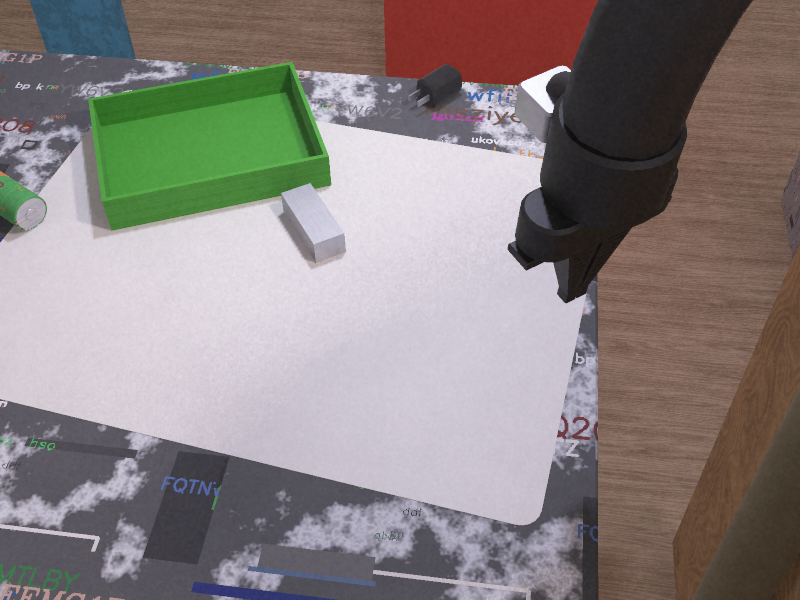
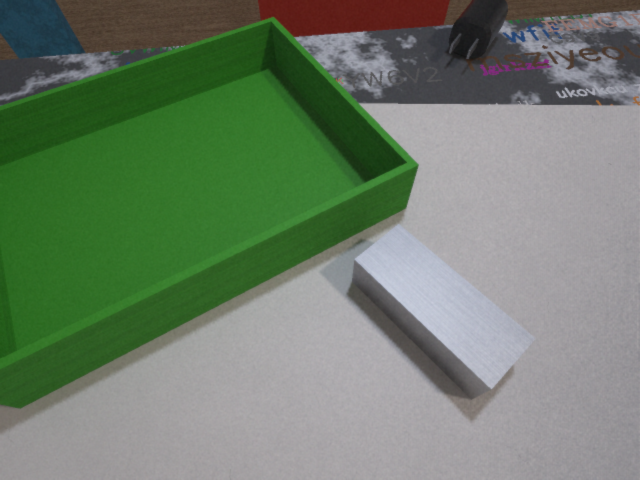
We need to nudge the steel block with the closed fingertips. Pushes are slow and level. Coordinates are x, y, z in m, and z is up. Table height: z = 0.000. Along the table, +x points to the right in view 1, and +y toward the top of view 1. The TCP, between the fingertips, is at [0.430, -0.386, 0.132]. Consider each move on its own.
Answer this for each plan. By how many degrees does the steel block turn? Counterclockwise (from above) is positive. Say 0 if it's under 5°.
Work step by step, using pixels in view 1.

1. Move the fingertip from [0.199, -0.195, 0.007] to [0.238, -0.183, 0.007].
Center of mass: [313, 222]
Path: [264, 228] to [309, 219]
Looking along the push, its line passes 0.009 m left of the center of mass.
Pushing on the left turns it clockwise.
Answer: -27

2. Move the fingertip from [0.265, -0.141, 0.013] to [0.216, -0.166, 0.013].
Center of mass: [313, 222]
Path: [342, 182] to [286, 201]
Looking along the push, its line passes 0.033 m right of the center of mass.
Pushing on the right turns it counterclockwise.
Answer: 40

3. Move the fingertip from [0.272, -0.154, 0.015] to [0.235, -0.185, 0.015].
Center of mass: [313, 222]
Path: [348, 190] to [306, 214]
Looking along the push, its line passes 0.009 m right of the center of mass.
Pushing on the right turns it counterclockwise.
Answer: 28
